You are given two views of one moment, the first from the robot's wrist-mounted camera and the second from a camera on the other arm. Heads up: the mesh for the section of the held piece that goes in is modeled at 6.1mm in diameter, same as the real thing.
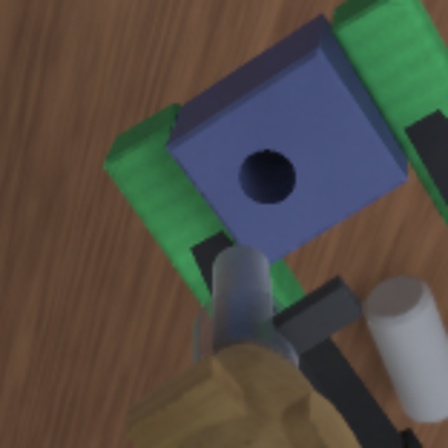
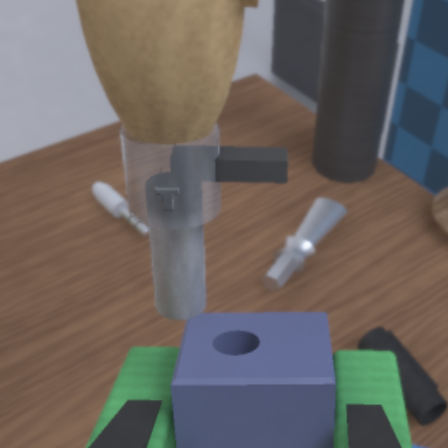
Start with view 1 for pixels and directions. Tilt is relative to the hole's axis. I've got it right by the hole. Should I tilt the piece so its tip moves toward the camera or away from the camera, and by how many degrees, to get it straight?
Tip away from the camera, 3.4°
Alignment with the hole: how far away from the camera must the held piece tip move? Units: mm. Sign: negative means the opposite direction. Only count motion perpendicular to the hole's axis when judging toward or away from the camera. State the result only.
-8
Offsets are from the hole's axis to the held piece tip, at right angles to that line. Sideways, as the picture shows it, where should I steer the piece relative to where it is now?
Further right
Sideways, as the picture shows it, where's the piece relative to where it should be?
Too far left
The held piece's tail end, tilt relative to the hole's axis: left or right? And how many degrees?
right, 6.4°
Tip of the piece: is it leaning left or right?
Left.
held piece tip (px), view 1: [241, 269]
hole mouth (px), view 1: [267, 177]
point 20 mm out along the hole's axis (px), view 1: [254, 247]
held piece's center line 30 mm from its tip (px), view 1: [247, 428]
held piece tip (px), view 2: [181, 306]
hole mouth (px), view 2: [236, 342]
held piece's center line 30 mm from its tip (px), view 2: [165, 57]
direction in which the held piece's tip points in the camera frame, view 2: [-0.04, 0.83, 0.56]
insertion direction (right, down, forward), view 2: [0.00, 0.89, 0.46]
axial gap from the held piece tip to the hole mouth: 8 mm
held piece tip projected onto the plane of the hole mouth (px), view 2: [185, 362]
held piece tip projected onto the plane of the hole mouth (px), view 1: [247, 239]
